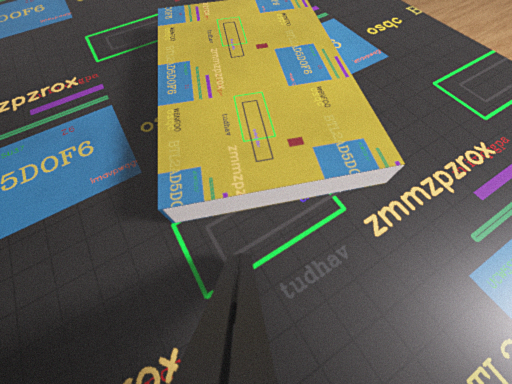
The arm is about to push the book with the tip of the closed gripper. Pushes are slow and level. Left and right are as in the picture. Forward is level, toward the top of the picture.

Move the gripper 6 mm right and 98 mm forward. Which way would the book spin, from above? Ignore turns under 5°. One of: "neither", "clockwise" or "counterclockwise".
neither

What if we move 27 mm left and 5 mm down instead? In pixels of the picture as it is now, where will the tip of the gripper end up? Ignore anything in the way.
[191, 264]

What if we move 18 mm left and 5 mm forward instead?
[206, 252]
